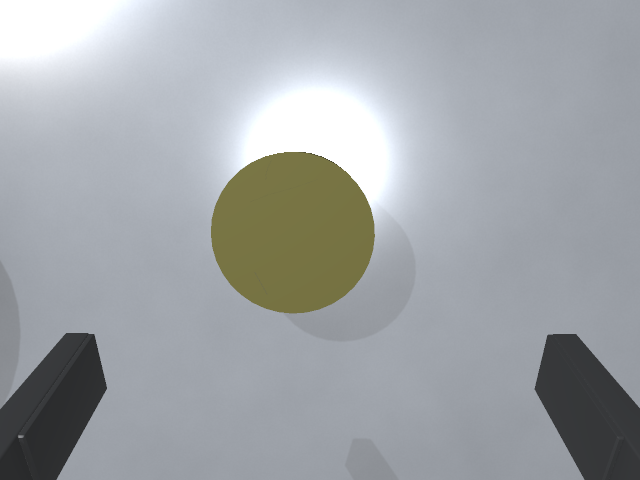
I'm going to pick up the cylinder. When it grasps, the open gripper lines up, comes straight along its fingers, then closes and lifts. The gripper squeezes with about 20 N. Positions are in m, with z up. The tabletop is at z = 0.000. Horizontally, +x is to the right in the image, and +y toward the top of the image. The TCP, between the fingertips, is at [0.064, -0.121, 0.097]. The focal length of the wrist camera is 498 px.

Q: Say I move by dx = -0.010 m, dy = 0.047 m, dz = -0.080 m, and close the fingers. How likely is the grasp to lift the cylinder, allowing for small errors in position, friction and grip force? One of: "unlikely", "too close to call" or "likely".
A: too close to call

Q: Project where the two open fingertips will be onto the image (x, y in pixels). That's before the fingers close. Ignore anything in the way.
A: [156, 157] and [432, 157]
